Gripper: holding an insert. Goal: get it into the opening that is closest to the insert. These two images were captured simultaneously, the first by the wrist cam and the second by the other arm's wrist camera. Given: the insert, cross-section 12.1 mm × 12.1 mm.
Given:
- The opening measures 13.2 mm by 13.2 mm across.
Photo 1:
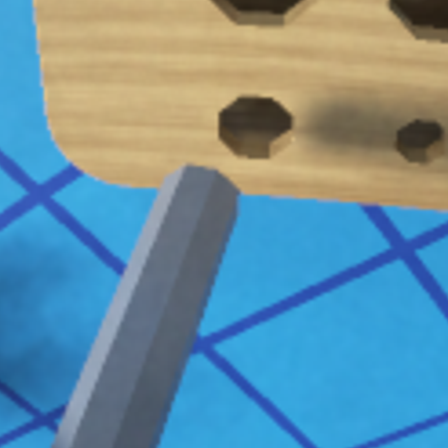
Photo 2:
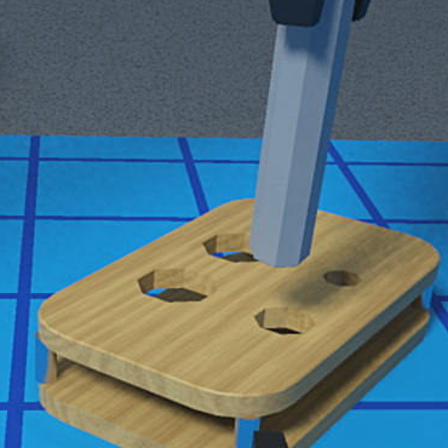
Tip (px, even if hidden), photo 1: (203, 191)
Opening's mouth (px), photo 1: (255, 128)
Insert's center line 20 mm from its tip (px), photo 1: (168, 282)
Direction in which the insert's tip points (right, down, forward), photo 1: [0.28, -0.81, 0.51]
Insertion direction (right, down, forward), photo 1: [0.12, -0.76, 0.64]
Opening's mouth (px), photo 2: (284, 320)
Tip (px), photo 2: (278, 252)
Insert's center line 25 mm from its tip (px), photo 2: (294, 150)
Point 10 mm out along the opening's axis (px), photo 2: (289, 280)
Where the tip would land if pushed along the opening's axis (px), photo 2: (270, 332)
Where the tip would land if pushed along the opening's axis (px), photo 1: (213, 126)

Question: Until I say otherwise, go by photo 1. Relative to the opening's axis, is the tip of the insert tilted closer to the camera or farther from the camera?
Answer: Closer

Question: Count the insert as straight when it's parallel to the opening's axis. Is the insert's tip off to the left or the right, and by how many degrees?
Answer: The right, 9°

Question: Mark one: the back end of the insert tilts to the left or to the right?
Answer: left

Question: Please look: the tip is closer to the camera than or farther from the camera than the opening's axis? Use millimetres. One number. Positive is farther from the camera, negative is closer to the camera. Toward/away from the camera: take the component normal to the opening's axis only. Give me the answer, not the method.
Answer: 1

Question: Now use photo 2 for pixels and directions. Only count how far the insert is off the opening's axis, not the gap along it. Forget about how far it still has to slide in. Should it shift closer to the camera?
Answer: No

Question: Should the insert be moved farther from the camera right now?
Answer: Yes
